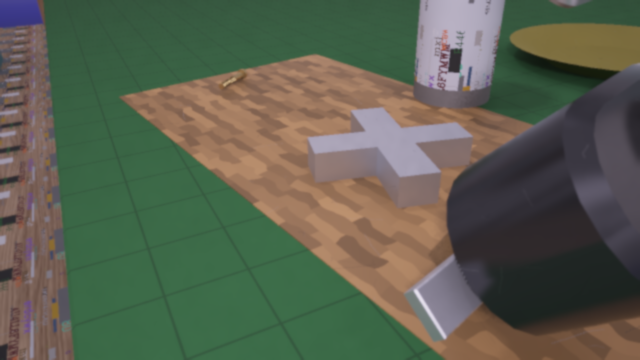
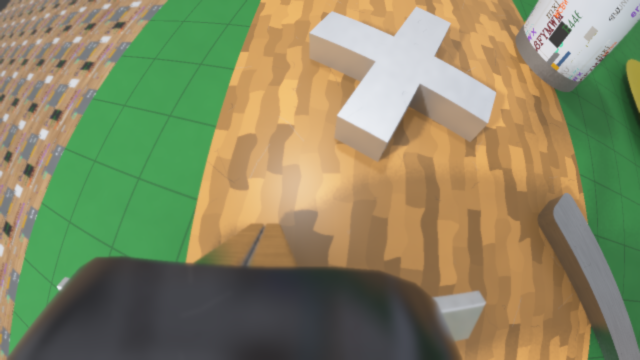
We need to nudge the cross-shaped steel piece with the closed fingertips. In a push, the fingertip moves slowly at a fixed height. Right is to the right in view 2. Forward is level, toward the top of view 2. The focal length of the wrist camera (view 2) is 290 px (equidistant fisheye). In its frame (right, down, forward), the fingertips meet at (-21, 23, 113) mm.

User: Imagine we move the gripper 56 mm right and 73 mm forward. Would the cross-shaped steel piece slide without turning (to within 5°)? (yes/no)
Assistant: yes

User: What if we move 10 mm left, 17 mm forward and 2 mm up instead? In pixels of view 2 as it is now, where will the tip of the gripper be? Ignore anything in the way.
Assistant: (243, 193)
